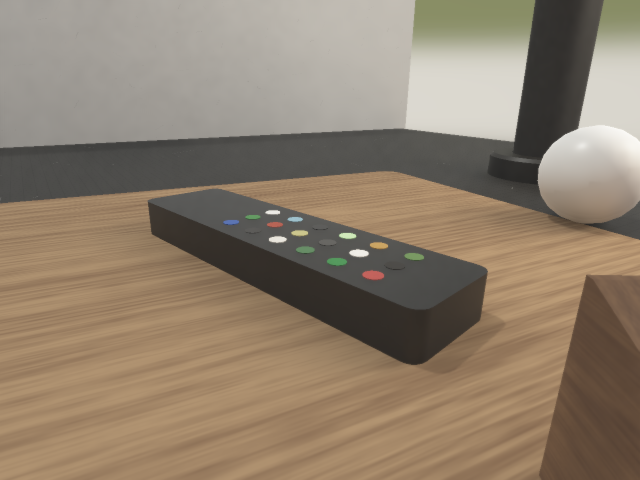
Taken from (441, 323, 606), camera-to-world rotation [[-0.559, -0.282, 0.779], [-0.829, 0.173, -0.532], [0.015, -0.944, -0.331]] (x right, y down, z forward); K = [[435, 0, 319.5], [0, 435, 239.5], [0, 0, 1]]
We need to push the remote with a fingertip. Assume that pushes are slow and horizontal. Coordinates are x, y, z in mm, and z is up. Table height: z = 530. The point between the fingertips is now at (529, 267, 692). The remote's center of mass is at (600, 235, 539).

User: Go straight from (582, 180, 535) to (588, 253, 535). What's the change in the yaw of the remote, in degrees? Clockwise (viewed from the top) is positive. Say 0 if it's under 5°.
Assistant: 25
